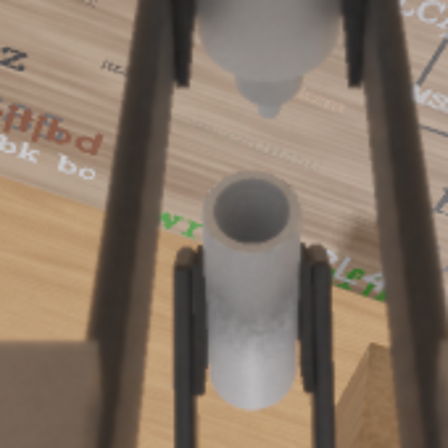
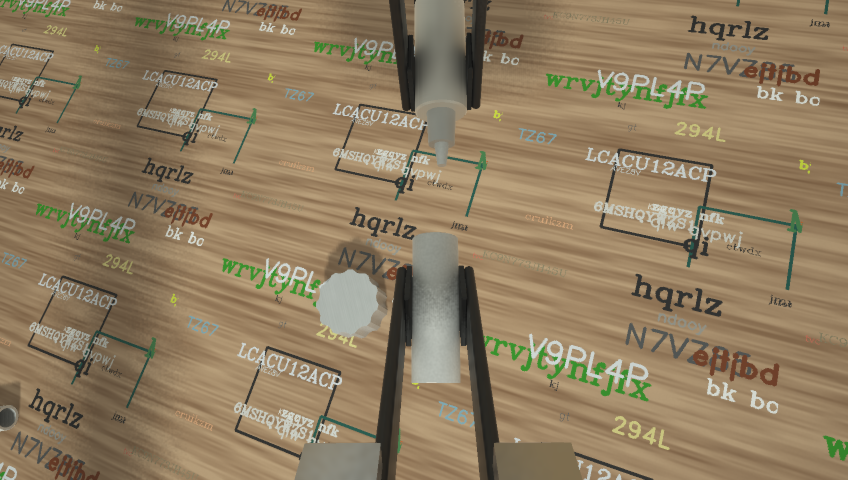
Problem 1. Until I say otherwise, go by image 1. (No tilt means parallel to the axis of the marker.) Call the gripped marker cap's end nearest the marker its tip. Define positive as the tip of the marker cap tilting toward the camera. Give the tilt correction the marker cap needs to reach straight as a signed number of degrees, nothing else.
5

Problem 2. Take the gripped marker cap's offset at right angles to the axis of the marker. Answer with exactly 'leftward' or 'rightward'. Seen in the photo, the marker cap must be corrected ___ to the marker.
rightward

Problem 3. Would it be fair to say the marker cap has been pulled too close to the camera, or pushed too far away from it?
pulled

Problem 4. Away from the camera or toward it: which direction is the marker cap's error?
Toward the camera.
